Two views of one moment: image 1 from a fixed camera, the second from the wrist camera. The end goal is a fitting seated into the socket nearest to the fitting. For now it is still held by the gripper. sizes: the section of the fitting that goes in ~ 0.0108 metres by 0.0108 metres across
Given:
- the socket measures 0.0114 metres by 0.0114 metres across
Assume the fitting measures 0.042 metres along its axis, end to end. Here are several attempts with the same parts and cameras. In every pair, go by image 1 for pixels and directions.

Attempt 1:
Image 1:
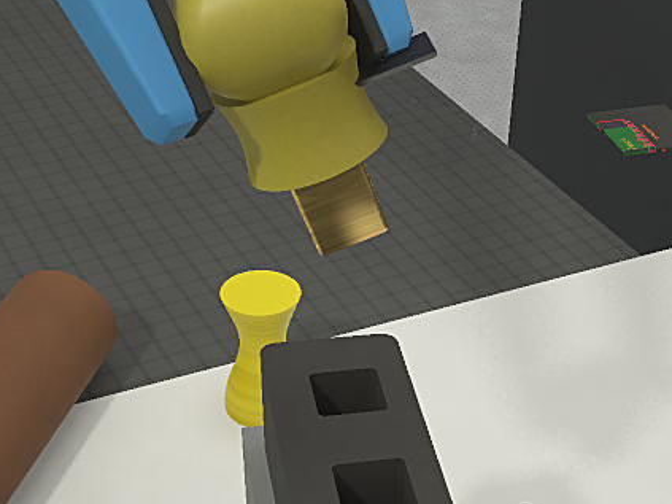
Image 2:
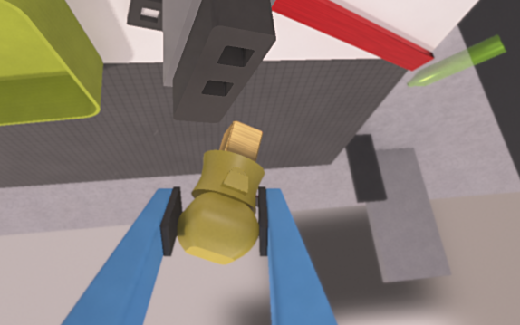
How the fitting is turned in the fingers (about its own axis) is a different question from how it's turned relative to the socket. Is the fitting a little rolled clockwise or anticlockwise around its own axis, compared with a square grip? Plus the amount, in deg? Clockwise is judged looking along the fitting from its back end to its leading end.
22 degrees clockwise
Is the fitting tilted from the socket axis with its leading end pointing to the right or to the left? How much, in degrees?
20 degrees right
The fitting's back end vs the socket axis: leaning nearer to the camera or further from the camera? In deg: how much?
2 degrees nearer
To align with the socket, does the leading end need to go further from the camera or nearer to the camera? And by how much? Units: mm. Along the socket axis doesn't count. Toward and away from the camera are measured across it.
0 mm
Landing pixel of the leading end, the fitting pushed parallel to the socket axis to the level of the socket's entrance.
(348, 391)

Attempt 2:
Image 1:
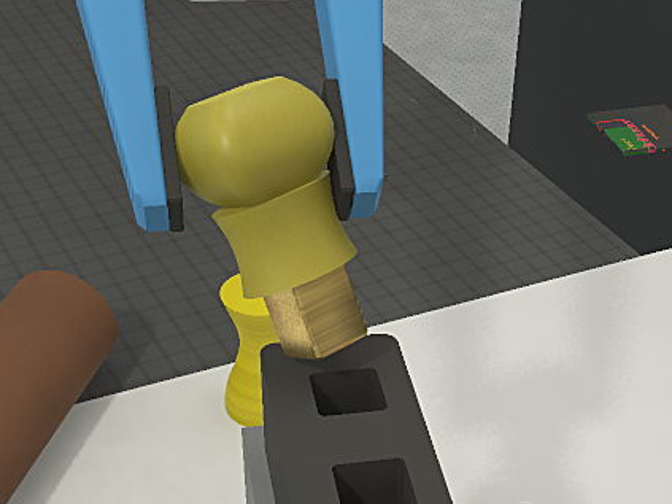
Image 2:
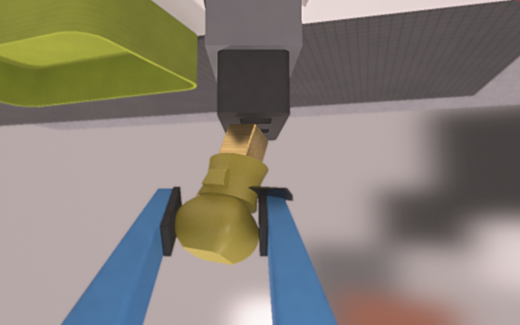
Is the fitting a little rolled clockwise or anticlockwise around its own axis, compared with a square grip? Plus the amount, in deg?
27 degrees anticlockwise
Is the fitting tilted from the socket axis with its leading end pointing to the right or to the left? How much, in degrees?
19 degrees right
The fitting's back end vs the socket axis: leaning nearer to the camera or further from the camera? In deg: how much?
20 degrees further
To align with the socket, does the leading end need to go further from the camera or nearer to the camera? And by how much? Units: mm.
6 mm nearer
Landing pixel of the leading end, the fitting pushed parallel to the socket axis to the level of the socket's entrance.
(327, 370)

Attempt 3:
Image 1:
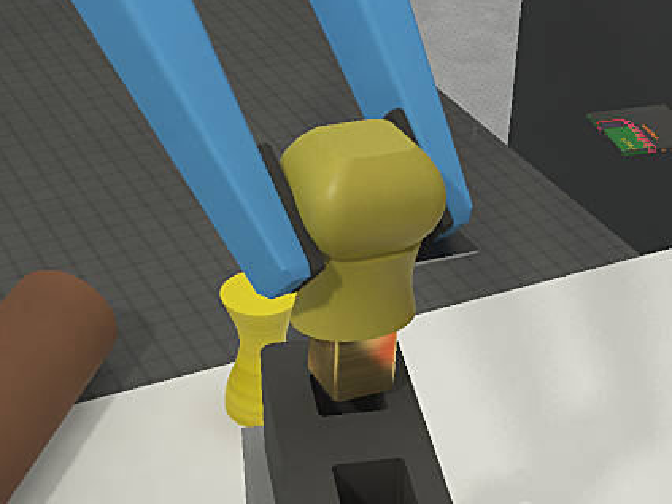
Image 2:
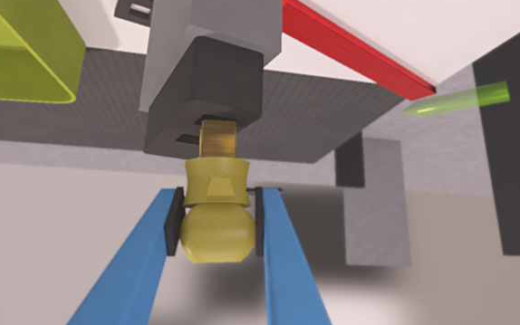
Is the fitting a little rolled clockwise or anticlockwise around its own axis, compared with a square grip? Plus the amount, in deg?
11 degrees clockwise
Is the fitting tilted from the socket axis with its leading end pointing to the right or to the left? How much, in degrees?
2 degrees left
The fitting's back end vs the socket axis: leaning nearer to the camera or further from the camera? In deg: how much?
3 degrees further
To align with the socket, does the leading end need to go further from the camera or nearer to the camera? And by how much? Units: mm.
2 mm nearer
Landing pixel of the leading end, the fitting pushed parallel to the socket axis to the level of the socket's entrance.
(350, 385)

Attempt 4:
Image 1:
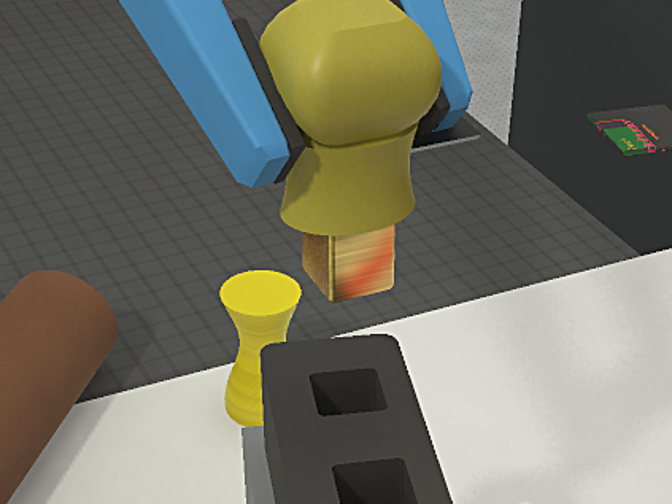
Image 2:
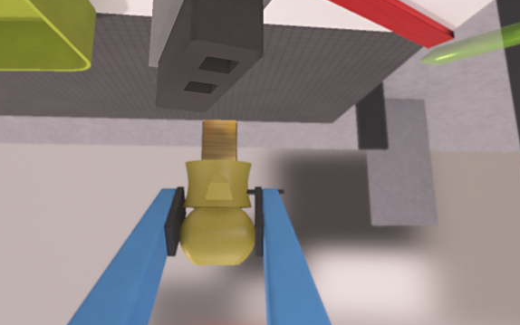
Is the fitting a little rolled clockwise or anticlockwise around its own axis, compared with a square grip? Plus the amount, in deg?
7 degrees clockwise
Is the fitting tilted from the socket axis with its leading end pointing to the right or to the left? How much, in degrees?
0 degrees
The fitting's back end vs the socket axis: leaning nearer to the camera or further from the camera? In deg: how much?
0 degrees
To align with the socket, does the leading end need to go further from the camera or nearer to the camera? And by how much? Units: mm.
2 mm nearer
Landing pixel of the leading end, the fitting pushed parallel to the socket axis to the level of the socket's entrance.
(347, 385)
